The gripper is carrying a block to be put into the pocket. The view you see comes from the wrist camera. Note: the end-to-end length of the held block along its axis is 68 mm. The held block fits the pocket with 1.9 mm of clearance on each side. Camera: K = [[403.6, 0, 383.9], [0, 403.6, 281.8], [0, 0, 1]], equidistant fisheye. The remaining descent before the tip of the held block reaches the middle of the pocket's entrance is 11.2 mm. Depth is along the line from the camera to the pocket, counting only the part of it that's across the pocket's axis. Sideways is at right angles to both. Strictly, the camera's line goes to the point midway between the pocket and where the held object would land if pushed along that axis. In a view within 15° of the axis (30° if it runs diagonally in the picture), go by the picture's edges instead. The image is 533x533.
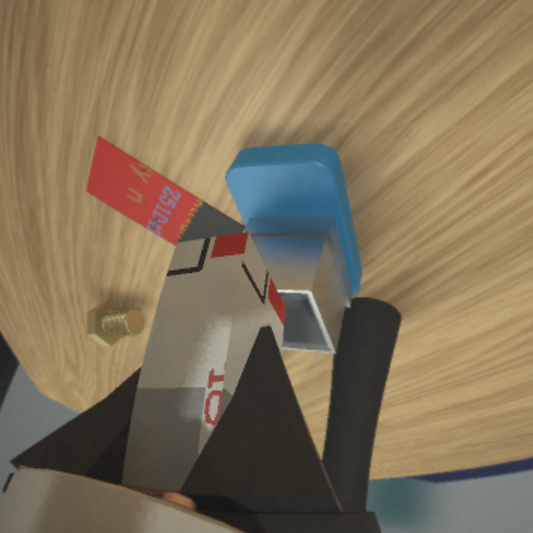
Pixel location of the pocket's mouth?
(285, 323)
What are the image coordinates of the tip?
(234, 277)
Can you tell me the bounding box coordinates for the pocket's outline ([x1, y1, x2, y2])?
[238, 293, 326, 349]
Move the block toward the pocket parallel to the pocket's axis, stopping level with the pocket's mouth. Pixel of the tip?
(245, 250)
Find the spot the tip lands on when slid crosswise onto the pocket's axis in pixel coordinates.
(278, 347)
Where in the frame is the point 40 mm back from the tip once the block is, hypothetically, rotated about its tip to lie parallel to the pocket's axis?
(191, 397)
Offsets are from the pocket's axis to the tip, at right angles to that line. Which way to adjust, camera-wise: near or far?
Far.
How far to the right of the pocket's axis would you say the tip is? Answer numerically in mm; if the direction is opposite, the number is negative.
-22.4
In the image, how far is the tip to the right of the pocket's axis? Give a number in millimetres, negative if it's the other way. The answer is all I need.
-22.4
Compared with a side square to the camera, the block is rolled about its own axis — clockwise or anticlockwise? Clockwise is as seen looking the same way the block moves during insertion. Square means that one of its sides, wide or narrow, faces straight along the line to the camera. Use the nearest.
anticlockwise
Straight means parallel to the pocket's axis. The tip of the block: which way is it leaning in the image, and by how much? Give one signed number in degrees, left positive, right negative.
9°
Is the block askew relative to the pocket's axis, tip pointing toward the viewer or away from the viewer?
away
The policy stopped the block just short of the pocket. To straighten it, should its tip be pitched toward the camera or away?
Its tip should be pitched toward the camera.
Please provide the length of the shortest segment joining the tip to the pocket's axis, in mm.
45.1 mm
